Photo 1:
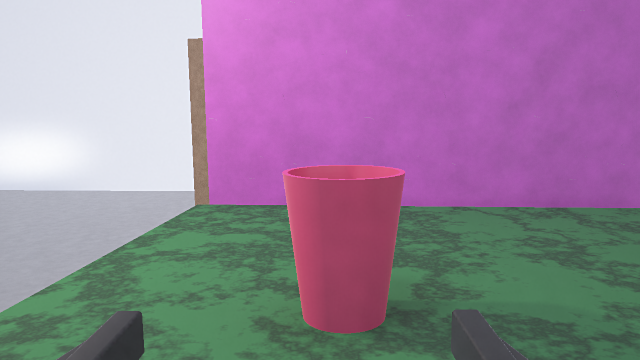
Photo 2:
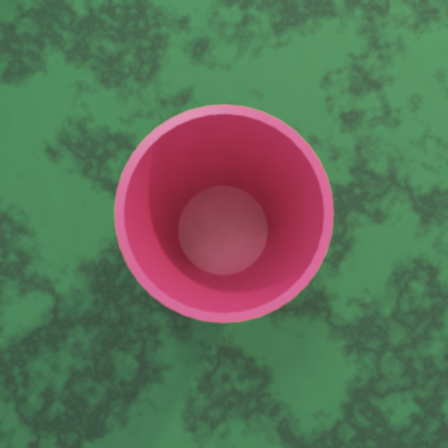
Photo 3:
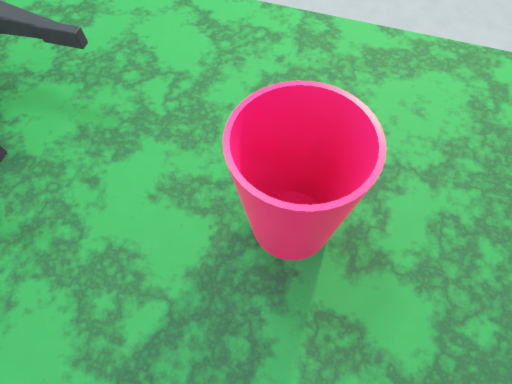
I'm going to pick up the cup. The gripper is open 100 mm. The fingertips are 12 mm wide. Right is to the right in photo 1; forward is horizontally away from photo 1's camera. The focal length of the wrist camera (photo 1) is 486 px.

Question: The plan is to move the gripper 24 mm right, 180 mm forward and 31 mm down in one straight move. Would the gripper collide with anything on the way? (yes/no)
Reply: no
